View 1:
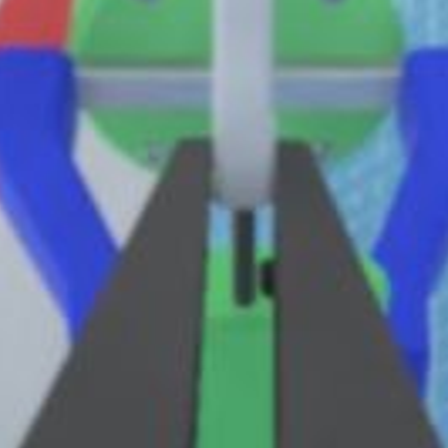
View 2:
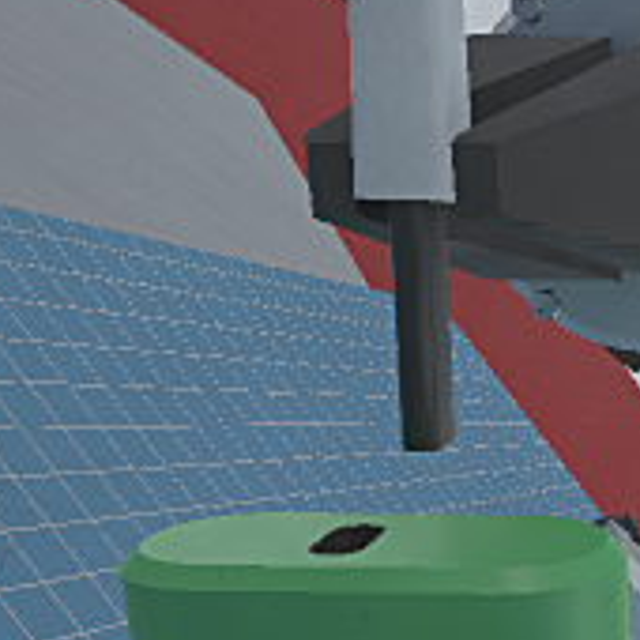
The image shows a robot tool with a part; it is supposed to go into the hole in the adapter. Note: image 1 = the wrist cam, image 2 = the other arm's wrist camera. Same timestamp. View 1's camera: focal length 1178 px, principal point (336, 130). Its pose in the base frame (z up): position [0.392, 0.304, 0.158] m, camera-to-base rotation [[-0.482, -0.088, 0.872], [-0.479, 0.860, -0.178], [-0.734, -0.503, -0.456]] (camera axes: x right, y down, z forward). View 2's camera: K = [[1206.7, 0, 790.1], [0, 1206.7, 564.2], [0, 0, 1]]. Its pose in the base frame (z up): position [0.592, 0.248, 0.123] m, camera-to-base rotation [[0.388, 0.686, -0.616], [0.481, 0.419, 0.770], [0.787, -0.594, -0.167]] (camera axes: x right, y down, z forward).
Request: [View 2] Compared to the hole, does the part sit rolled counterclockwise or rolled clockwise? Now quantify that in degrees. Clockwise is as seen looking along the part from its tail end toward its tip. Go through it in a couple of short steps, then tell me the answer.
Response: Across its tip, its midline runs from (410, 444) to (448, 445)
Matched to the hole, that would run from (410, 444) to (448, 445)
So it's rolled about 0°
Final answer: 0°

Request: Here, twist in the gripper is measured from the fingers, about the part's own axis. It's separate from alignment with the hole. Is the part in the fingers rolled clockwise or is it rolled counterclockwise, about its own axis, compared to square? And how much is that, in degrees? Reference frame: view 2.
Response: counterclockwise, 3°

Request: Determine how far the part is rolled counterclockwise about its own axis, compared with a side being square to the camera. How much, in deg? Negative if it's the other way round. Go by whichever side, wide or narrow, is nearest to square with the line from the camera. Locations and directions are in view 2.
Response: -15

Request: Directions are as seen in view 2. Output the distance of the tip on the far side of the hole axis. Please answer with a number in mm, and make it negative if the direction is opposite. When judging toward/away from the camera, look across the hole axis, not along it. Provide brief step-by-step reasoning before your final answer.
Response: View 2: tip at (429, 444), hole at (348, 539)
View 1: tip at (243, 288), hole at (272, 278)
Let g be the gap along the axis, d the offset away from view 2's camera, and s the offset to the right in view 2
s ≈ 6.1 mm
In view 2 it looks 6.5 mm out along the axis: 0.96 g + 0.27 d - 0.01 s = 6.5
In view 1 it looks -1.4 mm out along the axis: 0.73 g - 0.63 d - 0.25 s = -1.4
Solving: g = 5.2 mm, d = 5.8 mm
Final answer: 5.8

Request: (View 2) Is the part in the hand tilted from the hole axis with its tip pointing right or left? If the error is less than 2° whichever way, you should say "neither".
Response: neither

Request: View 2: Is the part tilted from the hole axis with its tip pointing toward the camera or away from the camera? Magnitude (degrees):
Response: toward, 2°
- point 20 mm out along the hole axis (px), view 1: (277, 154)
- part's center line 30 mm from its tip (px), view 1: (243, 88)
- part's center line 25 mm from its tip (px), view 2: (412, 85)
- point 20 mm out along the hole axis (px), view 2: (319, 242)
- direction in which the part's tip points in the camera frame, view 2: [-0.03, 0.96, 0.26]
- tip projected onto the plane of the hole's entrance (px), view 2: (434, 512)
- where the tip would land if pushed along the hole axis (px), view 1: (243, 319)

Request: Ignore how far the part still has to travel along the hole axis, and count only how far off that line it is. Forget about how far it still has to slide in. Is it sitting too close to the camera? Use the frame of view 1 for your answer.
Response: Yes

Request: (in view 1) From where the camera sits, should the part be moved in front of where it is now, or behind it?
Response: behind
